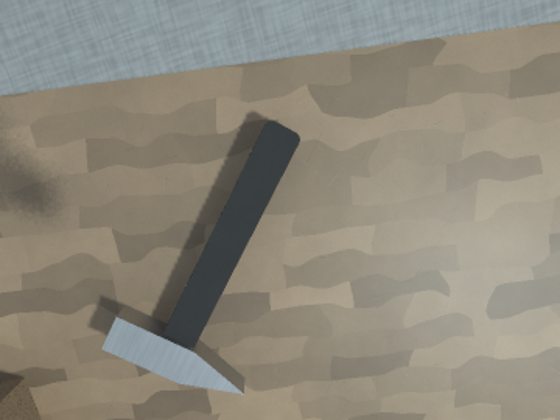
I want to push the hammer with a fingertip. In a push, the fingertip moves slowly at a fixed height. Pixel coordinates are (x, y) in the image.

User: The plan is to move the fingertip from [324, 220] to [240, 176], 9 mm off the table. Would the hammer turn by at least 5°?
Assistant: Yes.
